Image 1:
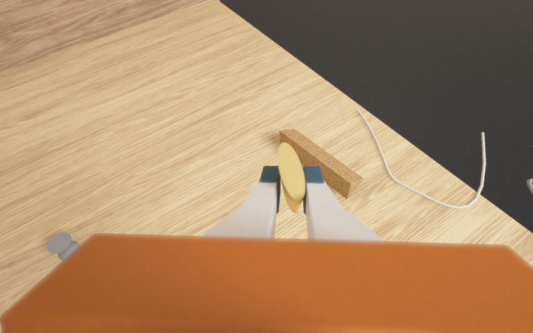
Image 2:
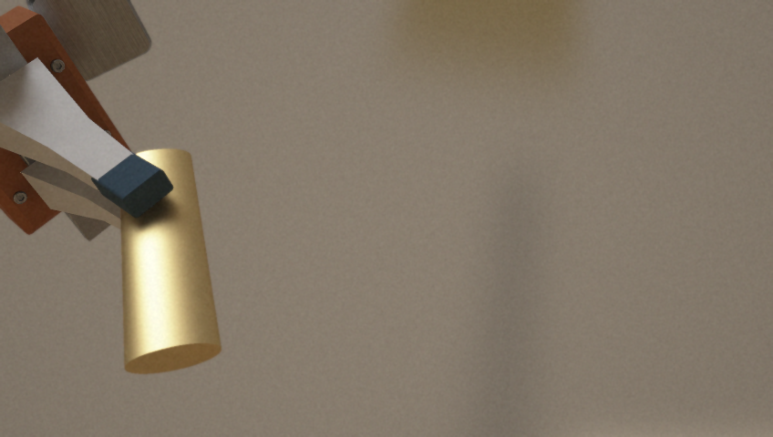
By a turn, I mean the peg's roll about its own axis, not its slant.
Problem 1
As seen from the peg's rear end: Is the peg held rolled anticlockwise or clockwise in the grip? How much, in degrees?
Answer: anticlockwise, 16.4°

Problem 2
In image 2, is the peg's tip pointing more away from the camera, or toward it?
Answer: toward
